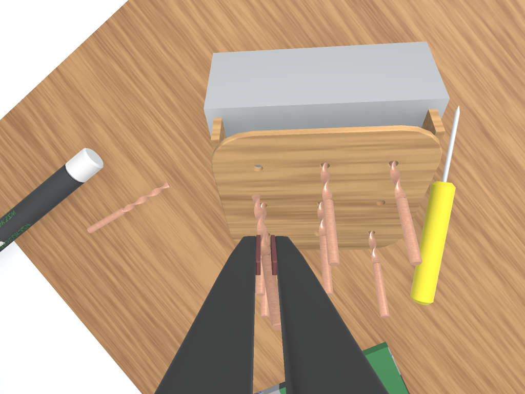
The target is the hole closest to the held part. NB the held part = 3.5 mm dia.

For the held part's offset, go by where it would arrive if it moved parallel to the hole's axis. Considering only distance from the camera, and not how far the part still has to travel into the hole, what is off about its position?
It is too far from the camera
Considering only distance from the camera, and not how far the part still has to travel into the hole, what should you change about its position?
Move it closer to the camera
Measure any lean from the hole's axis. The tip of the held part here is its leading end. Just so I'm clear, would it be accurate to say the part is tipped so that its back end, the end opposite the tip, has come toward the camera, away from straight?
Yes
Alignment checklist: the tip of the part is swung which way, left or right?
left
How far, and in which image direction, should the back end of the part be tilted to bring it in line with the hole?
8° to the left
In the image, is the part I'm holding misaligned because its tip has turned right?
No
